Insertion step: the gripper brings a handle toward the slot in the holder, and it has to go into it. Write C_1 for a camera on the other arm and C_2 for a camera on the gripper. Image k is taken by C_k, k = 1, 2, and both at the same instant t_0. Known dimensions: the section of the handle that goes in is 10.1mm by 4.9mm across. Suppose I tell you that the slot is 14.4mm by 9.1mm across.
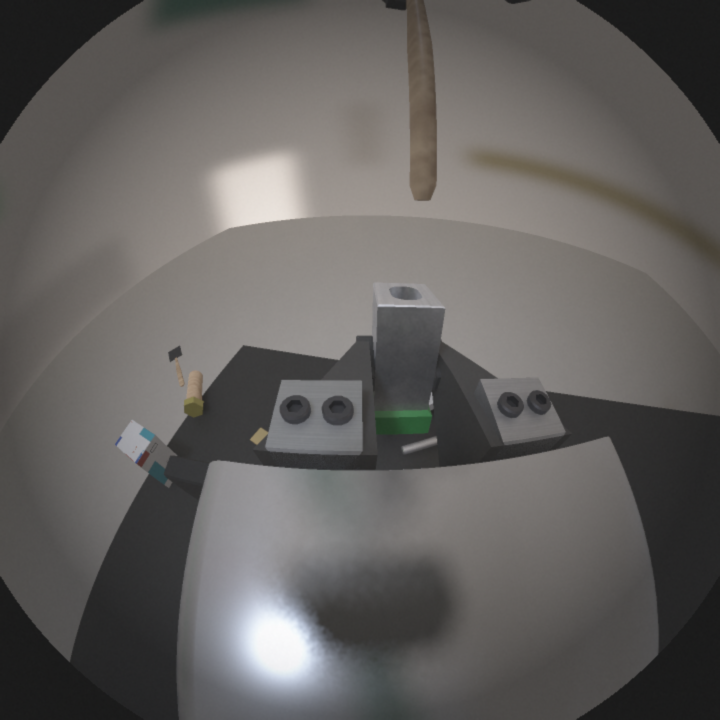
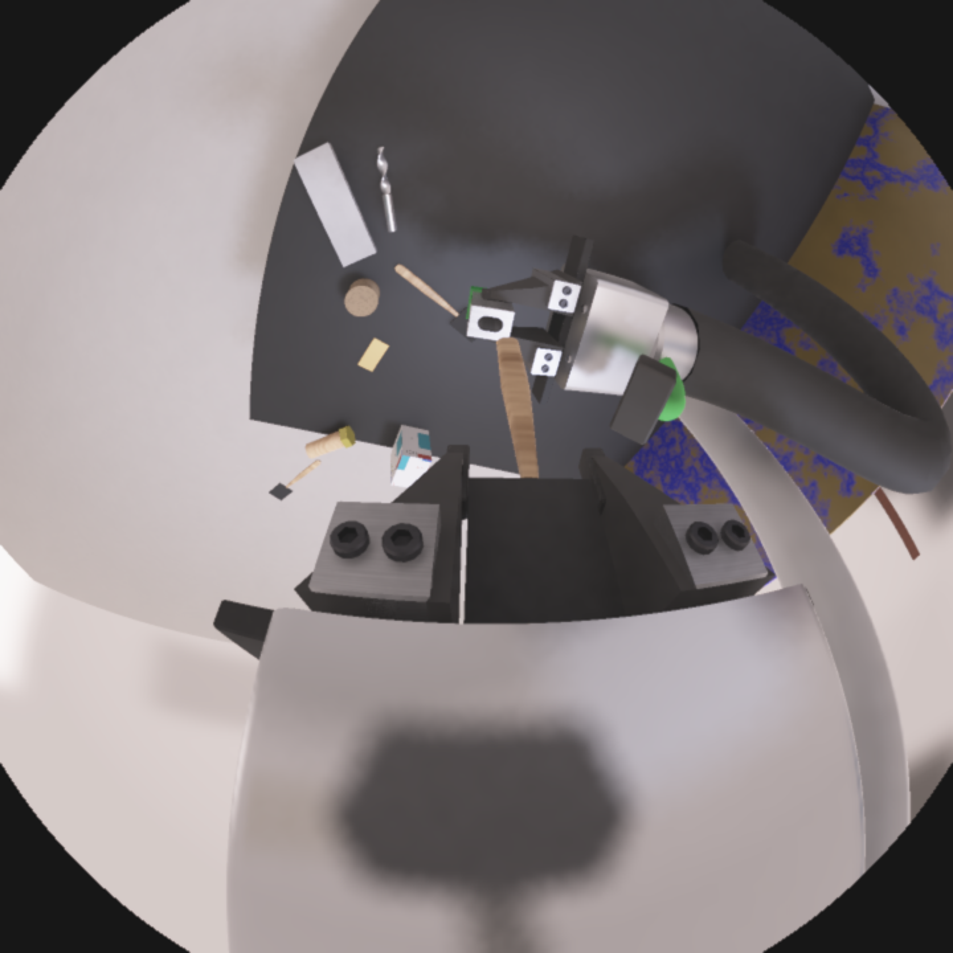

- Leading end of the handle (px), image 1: (422, 200)
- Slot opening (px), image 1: (405, 292)
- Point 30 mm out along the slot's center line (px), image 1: (409, 191)
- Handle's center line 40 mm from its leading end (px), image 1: (420, 68)
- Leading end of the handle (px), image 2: (506, 339)
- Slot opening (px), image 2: (490, 324)
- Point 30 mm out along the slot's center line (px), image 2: (492, 343)
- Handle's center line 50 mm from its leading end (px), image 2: (515, 389)
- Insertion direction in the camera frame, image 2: [0.01, -0.68, 0.73]
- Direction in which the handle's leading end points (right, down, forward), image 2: [0.01, -0.68, 0.73]
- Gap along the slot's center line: 2.72 cm
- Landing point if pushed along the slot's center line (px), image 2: (503, 322)
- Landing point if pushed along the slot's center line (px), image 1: (416, 299)
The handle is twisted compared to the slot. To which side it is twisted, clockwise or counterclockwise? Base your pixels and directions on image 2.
Counterclockwise
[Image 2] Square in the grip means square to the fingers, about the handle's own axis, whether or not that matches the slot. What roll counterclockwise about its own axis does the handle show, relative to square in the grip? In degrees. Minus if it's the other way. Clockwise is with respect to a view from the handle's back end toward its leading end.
0
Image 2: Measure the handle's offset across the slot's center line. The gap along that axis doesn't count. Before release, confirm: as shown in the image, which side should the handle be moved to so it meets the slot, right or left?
Left
